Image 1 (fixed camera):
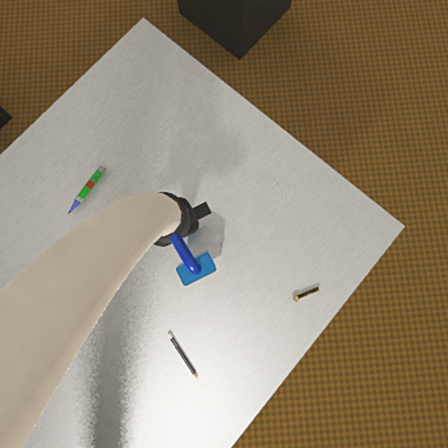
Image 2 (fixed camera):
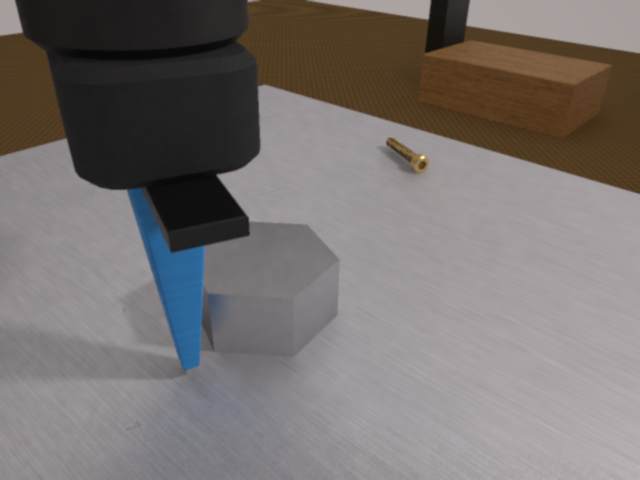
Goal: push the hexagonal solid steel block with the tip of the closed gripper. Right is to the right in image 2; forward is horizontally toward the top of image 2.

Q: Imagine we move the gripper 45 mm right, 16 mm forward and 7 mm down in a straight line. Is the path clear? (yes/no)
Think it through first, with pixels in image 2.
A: Path of the gripper's tip: (188, 362) to (300, 348)
Height above the table: 4 mm to -2 mm
After 7 mm, a finger hits the hexagonal solid steel block at (209, 293).
Answer: no
